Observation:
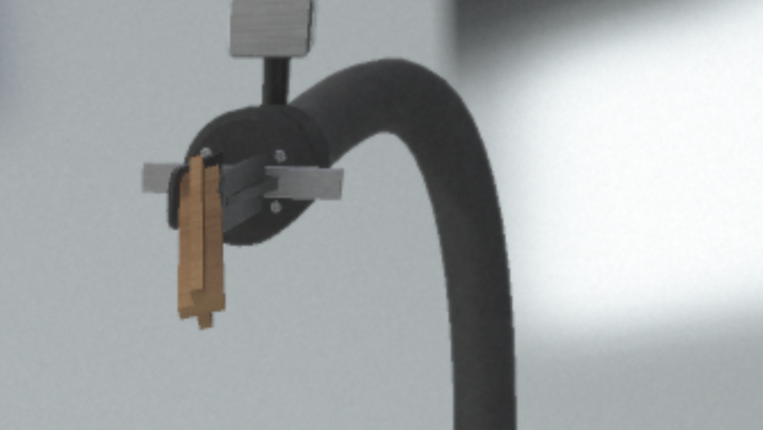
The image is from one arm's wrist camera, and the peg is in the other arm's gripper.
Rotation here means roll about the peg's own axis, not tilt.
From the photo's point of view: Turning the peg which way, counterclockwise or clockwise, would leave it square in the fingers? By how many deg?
clockwise, 11°
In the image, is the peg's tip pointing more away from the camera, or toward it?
toward
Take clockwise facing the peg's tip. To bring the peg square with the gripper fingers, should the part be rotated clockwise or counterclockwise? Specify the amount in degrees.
clockwise, 11°
